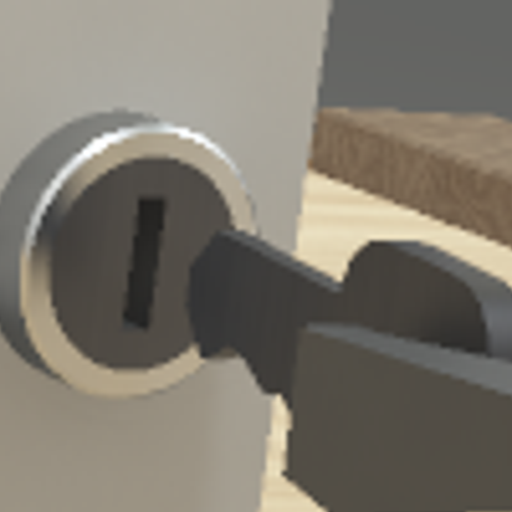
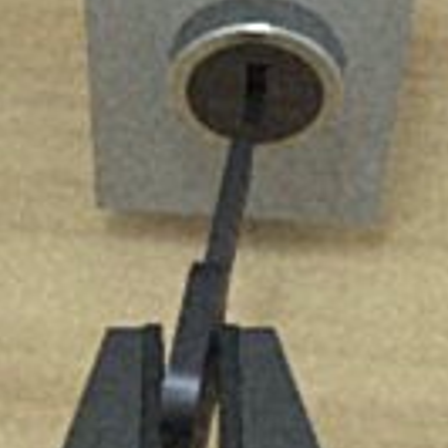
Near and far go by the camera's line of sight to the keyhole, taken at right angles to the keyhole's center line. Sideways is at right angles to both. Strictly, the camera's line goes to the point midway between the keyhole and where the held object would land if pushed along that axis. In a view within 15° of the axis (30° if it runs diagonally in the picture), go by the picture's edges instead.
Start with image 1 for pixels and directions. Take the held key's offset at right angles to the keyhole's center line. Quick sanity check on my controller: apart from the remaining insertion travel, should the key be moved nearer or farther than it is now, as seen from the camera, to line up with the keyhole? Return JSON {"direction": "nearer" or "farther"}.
{"direction": "farther"}
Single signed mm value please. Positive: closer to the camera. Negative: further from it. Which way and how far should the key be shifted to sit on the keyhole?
-0.8
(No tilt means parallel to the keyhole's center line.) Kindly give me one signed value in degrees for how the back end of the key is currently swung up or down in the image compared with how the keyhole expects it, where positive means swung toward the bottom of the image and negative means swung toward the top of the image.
+3°
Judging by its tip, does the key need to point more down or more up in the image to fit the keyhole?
down
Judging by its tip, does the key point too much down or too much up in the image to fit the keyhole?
up
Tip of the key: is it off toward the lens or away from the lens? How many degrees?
Away from the lens, 5°
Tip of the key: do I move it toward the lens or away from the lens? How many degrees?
Toward the lens, 5°
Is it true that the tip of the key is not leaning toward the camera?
Yes
